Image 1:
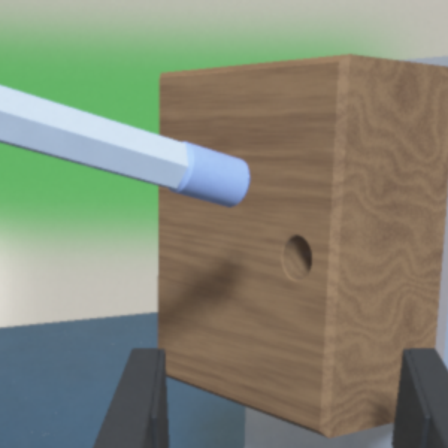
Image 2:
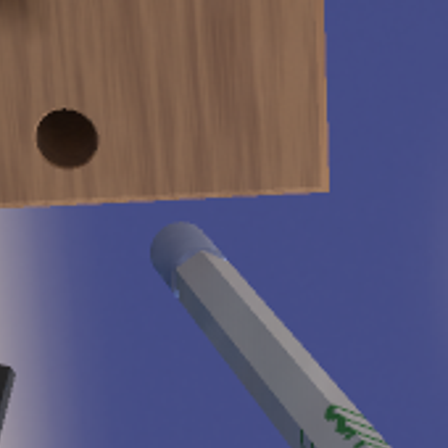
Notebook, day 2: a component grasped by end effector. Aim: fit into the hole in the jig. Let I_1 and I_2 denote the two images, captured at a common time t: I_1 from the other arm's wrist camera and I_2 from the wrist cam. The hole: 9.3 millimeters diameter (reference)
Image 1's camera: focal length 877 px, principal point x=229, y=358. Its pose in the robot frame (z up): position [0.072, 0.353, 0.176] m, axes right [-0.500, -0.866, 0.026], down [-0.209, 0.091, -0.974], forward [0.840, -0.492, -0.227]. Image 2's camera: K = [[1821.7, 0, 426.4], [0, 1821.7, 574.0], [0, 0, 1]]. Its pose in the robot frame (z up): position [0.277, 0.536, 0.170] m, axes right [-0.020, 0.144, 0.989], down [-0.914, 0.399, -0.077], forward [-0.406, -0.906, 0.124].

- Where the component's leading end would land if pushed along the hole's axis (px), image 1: x=331, y=184
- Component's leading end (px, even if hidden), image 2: x=178, y=249
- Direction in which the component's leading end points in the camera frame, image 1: [0.79, 0.11, 0.61]
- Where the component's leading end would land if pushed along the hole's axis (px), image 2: x=173, y=193
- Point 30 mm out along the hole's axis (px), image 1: x=180, y=266
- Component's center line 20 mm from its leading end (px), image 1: x=145, y=157
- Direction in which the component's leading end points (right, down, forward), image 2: [-0.36, -0.45, 0.81]
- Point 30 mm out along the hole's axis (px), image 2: x=61, y=207
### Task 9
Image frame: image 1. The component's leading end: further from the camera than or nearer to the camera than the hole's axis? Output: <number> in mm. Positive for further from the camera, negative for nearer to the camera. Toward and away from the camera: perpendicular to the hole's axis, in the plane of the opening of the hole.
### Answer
-11.1
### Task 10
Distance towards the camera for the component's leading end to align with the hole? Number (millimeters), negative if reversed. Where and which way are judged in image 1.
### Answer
-11.1
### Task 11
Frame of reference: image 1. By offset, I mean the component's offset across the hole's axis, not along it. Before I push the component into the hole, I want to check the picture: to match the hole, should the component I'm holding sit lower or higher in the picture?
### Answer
lower
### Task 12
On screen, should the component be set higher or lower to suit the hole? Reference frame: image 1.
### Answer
lower
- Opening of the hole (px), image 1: x=296, y=258
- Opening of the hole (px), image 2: x=66, y=138
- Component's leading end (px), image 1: x=238, y=184
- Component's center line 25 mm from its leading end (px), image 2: x=224, y=306
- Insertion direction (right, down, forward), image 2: [-0.15, -0.52, 0.84]
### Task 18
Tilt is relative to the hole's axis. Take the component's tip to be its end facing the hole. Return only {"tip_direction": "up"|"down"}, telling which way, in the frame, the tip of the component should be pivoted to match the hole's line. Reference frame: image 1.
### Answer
{"tip_direction": "up"}
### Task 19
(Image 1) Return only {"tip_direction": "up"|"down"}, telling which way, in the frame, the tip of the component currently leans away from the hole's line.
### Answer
{"tip_direction": "down"}
